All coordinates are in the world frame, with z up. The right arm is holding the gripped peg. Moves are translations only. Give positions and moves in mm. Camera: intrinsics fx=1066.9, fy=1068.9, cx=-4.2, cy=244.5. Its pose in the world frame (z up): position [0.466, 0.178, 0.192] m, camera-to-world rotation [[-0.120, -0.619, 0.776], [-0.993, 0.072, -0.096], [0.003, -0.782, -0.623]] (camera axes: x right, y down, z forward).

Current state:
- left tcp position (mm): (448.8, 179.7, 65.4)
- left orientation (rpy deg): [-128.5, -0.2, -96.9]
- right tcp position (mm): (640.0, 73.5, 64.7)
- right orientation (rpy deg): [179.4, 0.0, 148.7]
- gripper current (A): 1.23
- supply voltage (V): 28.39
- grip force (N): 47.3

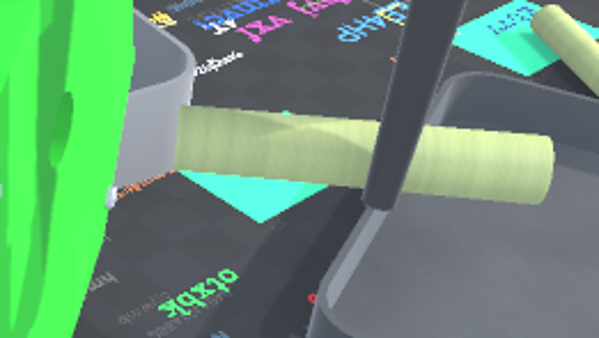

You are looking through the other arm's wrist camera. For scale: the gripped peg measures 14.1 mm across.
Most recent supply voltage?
28.39 V
